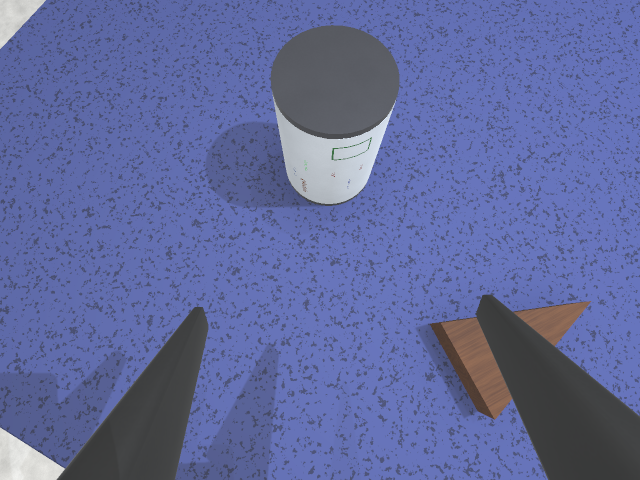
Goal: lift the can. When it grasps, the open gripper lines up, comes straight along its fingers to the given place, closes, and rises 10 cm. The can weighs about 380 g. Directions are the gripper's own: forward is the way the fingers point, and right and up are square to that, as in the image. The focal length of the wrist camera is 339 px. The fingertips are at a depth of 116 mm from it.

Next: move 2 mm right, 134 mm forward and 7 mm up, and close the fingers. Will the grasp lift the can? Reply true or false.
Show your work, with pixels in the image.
Open fingertips: (255, 153) and (398, 149)
Their height above the table: 73 mm
Way in: clear.
The fingers overlap it by 18 mm from their tips.
They meet a corner or a slope.
That's too steep for friction to hold.
Answer: false

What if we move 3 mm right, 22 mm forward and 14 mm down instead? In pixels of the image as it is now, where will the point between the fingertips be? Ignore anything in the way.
(345, 294)

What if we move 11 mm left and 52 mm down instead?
(316, 395)

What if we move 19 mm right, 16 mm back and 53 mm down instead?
(391, 433)

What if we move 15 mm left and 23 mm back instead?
(298, 371)

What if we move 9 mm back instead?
(346, 330)

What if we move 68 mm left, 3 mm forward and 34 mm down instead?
(174, 371)

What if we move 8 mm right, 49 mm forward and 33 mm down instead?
(348, 283)

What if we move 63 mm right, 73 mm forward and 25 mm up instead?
(460, 154)
